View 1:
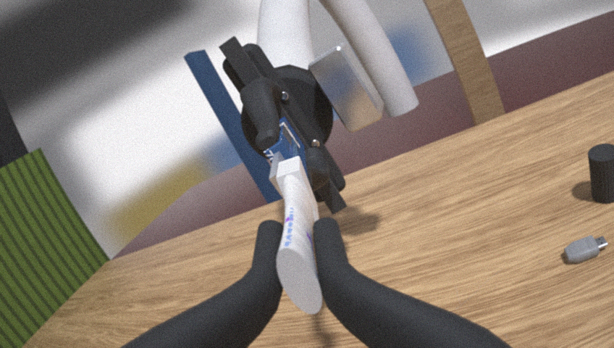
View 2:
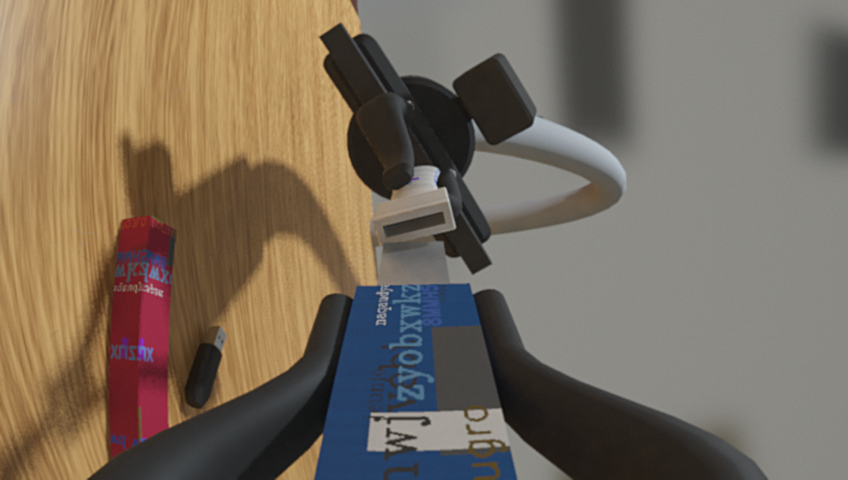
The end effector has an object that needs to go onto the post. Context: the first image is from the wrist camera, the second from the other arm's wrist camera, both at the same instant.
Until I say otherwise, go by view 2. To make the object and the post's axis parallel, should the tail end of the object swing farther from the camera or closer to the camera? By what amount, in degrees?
Closer, 1 deg

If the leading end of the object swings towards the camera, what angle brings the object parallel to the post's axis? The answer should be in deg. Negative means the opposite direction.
-1

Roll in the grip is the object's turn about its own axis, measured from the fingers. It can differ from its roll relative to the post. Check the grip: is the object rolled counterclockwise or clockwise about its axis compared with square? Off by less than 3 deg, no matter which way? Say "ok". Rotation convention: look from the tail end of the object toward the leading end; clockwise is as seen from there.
Counterclockwise

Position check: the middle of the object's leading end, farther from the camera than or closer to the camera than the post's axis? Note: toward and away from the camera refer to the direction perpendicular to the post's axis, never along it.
Closer

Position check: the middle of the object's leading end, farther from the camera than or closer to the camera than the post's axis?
Closer

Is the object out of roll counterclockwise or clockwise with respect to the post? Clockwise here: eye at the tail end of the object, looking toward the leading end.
Clockwise

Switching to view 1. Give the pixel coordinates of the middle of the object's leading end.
(298, 184)

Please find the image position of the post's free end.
(284, 193)

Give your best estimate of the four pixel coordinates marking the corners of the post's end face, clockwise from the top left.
(269, 178), (275, 174), (299, 207), (292, 211)

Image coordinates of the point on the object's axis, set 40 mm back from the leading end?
(299, 260)

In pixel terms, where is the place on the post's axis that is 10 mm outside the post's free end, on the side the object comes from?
(283, 207)

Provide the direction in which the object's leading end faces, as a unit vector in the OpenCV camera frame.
[-0.03, -0.35, 0.94]

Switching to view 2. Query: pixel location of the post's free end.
(413, 247)

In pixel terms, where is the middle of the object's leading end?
(414, 224)

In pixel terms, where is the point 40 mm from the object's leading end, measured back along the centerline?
(414, 182)

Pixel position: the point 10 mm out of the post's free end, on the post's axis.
(413, 231)

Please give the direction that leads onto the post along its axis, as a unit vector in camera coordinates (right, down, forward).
[0.02, 0.37, -0.93]

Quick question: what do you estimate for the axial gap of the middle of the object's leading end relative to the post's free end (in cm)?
0.02 cm

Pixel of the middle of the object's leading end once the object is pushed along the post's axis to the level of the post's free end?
(414, 225)

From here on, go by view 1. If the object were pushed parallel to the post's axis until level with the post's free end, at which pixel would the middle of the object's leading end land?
(298, 184)
